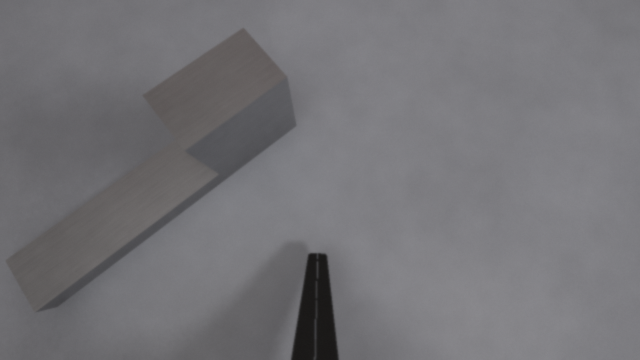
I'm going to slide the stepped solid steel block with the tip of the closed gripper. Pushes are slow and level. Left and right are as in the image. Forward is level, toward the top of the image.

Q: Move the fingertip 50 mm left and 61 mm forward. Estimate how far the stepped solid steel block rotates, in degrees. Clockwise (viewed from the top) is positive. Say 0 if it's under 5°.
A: -13
